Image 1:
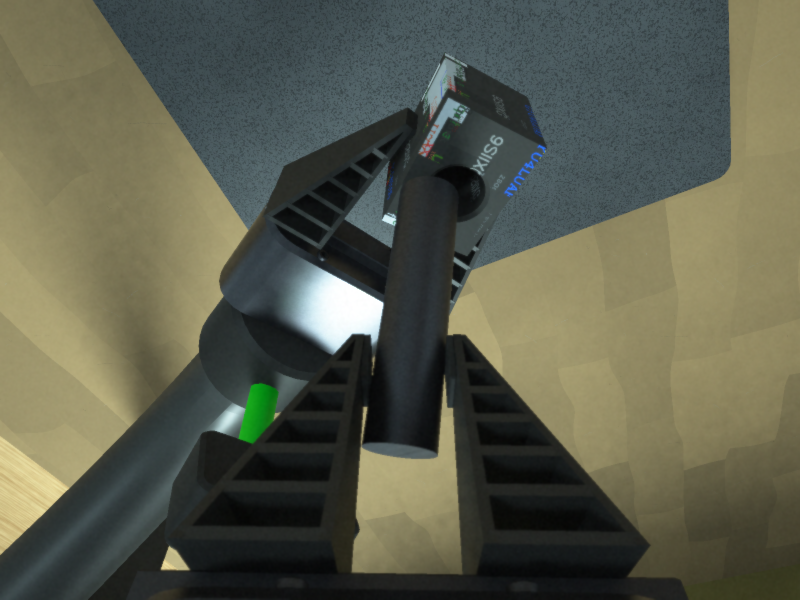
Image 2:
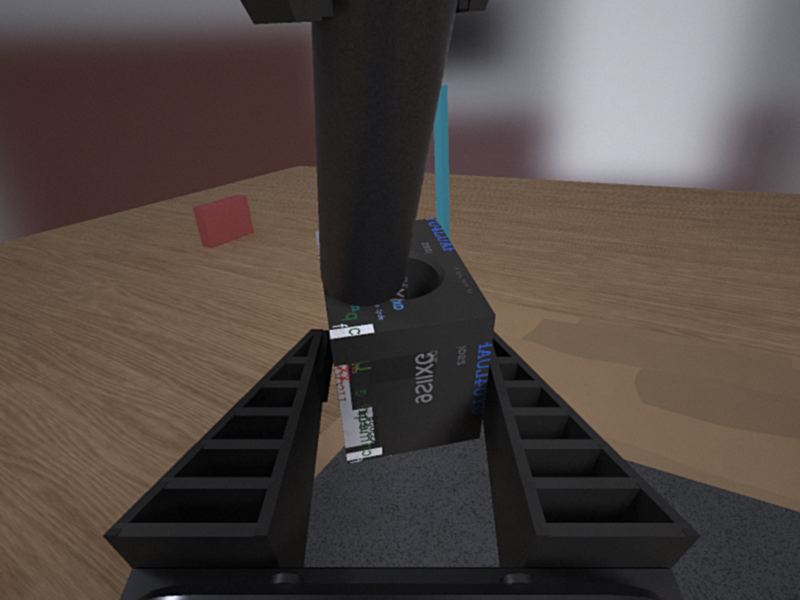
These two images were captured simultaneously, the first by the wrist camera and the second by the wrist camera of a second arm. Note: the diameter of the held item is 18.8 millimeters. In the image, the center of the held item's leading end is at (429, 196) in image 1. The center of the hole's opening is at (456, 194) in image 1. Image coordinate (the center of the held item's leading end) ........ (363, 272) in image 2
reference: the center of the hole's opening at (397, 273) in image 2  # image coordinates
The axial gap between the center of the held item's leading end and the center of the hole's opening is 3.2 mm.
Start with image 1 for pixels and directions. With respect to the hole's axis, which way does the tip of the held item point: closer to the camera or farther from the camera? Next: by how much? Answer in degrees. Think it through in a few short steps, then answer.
If it were straight, the held item would be seen about 32° from end-on
It's seen about 50° from end-on
Its back end leans 50 - 32 = 18° farther from the camera, so its tip points closer to the camera
Answer: closer, 18°
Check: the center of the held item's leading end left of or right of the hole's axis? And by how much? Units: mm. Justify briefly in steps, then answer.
Tip at (429, 196), hole at (456, 194)
Gap along the axis ≈ 3.2 mm
Pushed straight in, it lands at (429, 191)
Its miss has a component of 26.8 px left
Scale that way ≈ 3.1 px/mm
Offset = 26.8 / 3.1 = 8.6 mm
Answer: left, 8.6 mm
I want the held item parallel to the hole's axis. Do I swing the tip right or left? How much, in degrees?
left, 6°
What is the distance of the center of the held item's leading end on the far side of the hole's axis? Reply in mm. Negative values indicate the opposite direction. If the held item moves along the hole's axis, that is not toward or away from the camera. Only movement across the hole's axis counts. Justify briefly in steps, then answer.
Image 1: tip at (429, 196), hole at (456, 194)
Image 2: tip at (363, 272), hole at (397, 273)
Let g be the gap along the axis, d the offset away from image 1's camera, and s the offset to the right in image 1
s ≈ -8.7 mm
In image 1 it looks -0.4 mm out along the axis: 0.53 g + 0.85 d + 0.04 s = -0.4
In image 2 it looks 0.4 mm out along the axis: 0.84 g - 0.4 d + 0.36 s = 0.4
Solving: g = 3.2 mm, d = -2.1 mm
Answer: -2.1
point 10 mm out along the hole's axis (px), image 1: (457, 212)
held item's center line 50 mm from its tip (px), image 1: (412, 340)
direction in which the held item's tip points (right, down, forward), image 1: [0.12, -0.89, 0.45]
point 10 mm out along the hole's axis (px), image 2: (397, 235)
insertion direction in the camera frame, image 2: [0.01, 0.81, 0.59]
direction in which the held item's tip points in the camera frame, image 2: [-0.11, 0.59, 0.80]
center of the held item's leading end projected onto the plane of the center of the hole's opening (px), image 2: (363, 284)
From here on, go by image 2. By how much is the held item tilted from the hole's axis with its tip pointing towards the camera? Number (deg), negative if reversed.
-18
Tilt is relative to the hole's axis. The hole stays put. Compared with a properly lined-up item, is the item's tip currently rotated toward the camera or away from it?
The tip is rotated 18° away from the camera.
